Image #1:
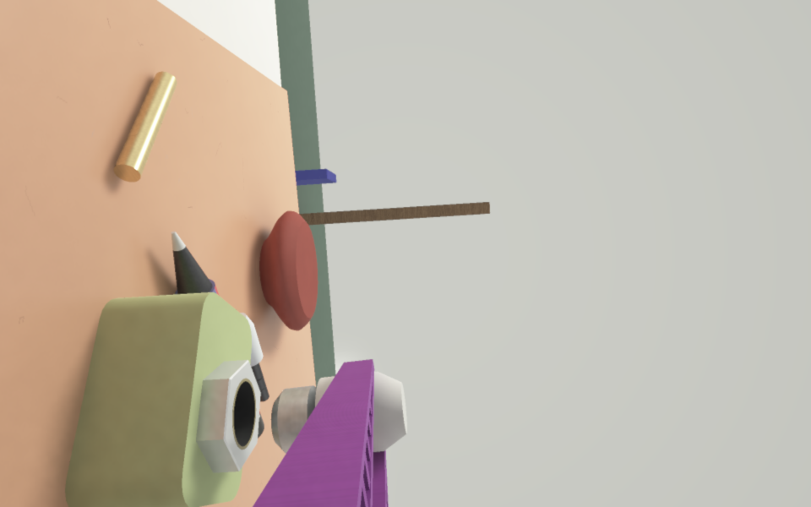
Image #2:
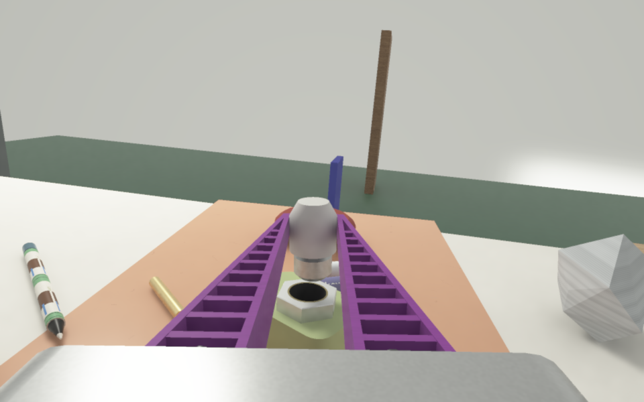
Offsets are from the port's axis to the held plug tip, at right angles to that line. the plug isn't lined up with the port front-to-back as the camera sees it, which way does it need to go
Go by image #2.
back, away from the camera
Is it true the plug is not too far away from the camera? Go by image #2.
Yes
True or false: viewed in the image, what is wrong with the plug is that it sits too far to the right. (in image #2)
True
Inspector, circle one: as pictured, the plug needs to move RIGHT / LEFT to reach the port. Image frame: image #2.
Left
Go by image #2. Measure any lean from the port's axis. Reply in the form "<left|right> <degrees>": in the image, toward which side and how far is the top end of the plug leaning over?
left 3
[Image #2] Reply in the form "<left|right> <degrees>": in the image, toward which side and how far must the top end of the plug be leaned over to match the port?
right 3
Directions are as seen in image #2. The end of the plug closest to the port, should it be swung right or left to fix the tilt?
It should be swung left.
